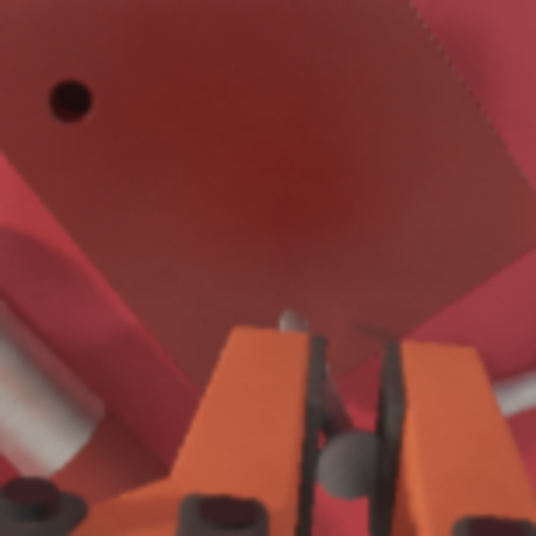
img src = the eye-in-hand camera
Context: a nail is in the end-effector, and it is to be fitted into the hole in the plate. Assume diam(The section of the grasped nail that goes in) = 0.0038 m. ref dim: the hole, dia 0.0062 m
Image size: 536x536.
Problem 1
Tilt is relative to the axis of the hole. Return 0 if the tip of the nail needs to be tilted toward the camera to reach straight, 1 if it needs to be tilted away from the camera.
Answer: 0

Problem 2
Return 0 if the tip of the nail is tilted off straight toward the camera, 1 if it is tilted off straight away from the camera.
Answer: 1

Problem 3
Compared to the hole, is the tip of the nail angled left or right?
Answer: Left.

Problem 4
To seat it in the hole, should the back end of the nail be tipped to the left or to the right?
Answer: left

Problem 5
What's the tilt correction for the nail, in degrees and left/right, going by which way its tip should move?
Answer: 5° right

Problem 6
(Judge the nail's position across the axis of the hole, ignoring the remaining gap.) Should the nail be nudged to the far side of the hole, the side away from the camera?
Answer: No

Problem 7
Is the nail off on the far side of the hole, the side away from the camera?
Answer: Yes

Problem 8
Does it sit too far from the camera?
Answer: Yes.

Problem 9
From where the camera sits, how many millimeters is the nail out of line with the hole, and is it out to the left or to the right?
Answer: 33.3 mm, to the right
